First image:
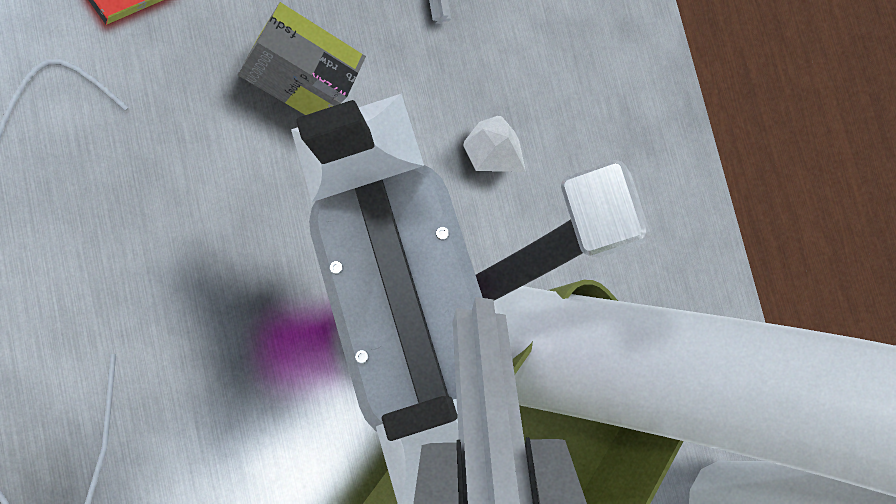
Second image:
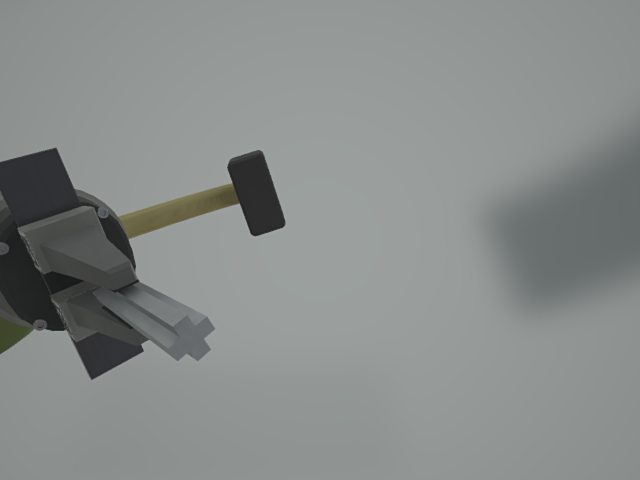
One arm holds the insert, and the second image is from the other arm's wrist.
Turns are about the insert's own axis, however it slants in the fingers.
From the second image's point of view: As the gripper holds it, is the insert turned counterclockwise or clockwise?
Counterclockwise

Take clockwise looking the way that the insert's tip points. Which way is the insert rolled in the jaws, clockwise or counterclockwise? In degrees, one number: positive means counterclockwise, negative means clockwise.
-12
